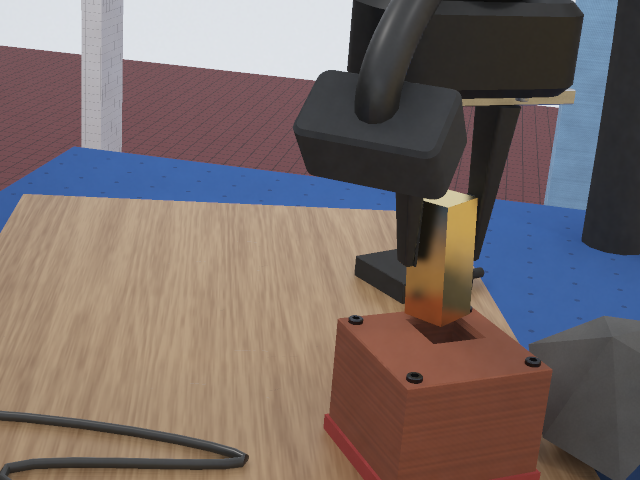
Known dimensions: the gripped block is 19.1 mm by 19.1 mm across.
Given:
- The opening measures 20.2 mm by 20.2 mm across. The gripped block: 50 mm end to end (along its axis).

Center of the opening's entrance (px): [445, 328]
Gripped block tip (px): [437, 313]
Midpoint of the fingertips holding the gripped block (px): [438, 261]
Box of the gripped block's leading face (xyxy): [404, 300, 469, 327]
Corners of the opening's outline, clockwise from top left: [411, 320], [454, 315], [479, 336], [435, 341]
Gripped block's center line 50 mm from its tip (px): [443, 197]
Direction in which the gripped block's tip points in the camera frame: [-0.01, 0.94, 0.34]
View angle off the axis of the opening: 66°
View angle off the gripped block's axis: 67°
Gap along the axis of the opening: 2.7 mm
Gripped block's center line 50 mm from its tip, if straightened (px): [451, 198]
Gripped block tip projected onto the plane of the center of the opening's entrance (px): [436, 319]
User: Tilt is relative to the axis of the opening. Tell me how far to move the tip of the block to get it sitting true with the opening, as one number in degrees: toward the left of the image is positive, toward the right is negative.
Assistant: 4°
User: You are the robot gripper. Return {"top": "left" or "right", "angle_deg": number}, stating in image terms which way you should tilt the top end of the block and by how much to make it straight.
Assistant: {"top": "right", "angle_deg": 4}
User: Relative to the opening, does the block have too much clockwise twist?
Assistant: No.
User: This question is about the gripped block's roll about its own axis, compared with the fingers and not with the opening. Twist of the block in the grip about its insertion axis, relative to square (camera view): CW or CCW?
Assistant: CCW
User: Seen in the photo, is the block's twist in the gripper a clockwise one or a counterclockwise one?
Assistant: It's a counterclockwise twist.
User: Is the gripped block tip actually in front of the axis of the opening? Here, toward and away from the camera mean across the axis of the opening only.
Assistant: No
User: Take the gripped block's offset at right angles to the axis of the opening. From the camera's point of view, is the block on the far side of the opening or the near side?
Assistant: The far side
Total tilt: 4°
